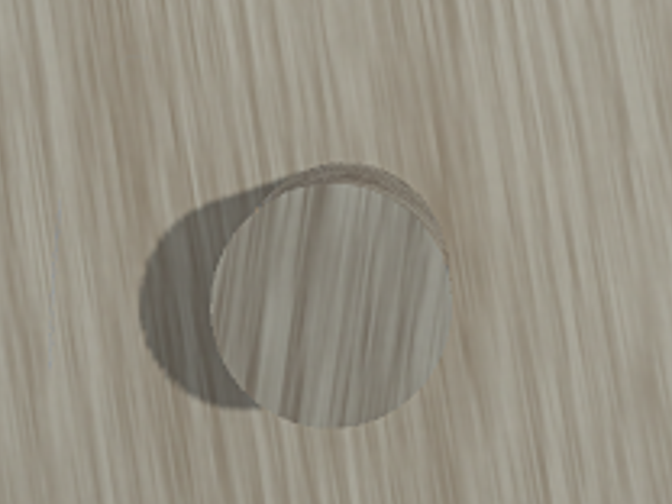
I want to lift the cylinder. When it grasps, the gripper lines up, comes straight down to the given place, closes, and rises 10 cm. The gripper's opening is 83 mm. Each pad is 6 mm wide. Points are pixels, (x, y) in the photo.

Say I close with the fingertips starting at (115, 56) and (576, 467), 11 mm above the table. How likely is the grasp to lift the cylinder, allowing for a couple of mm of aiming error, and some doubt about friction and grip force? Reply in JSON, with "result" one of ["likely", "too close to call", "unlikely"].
{"result": "likely"}
